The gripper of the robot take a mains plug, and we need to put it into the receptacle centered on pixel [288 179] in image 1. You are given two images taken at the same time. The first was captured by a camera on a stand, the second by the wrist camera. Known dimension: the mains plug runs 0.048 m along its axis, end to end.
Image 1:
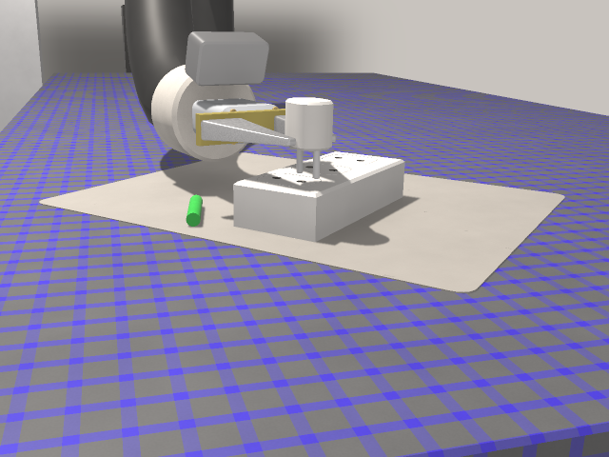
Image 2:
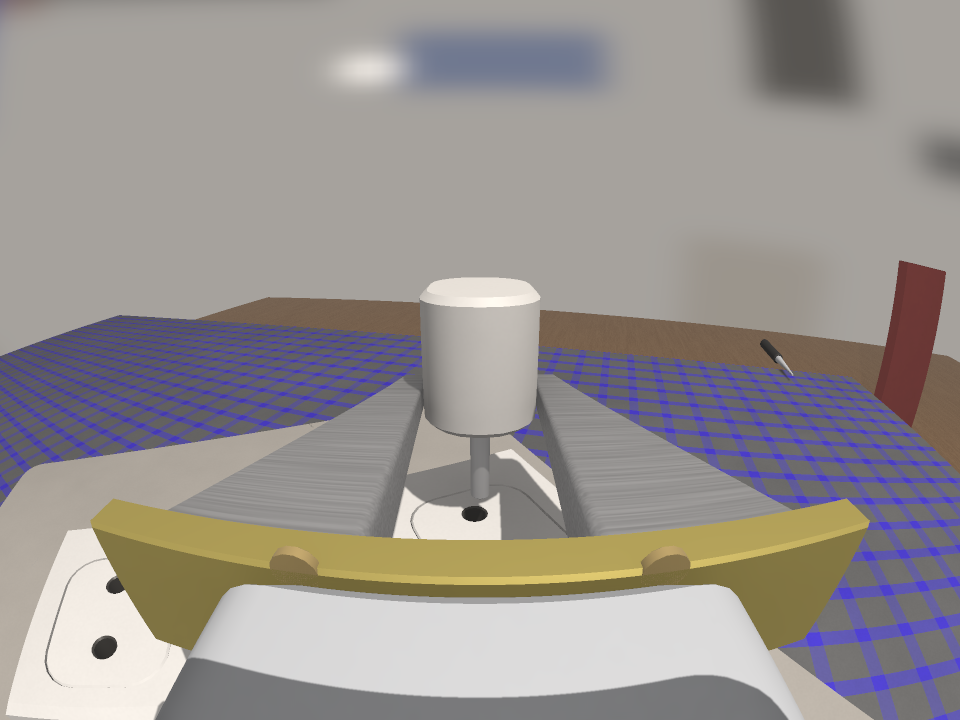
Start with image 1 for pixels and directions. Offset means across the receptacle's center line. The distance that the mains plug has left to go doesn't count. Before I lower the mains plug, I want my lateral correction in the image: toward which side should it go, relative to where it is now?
The left.
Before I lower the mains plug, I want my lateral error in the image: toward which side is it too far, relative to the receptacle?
The right.
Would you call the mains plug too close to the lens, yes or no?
Yes
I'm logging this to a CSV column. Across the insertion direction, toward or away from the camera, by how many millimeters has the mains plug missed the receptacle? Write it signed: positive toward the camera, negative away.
13.4
